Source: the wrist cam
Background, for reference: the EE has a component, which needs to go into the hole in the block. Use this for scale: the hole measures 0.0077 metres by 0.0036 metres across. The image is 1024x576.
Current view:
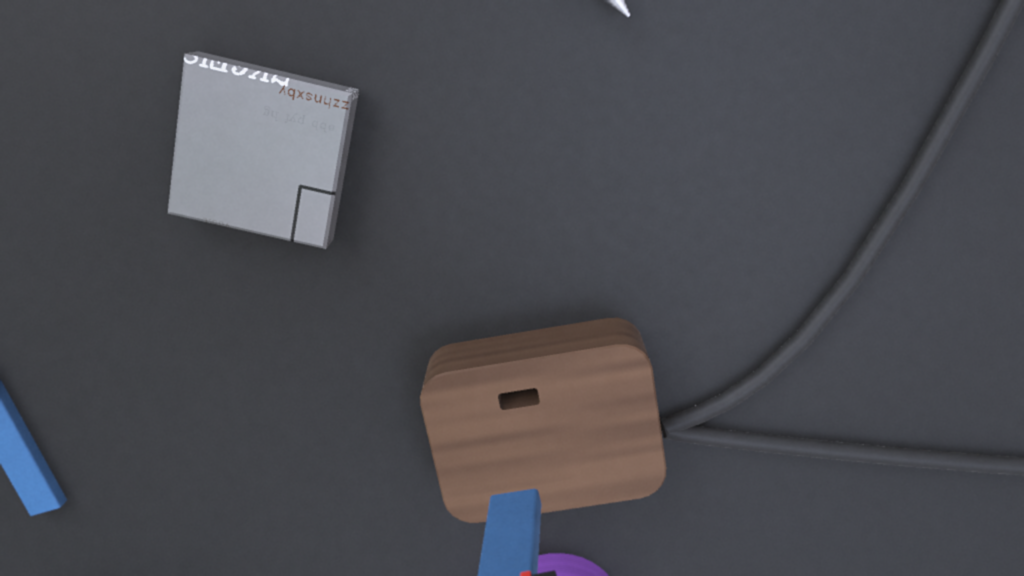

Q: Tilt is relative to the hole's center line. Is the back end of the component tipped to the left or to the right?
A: left
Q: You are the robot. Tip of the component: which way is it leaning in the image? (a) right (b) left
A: a
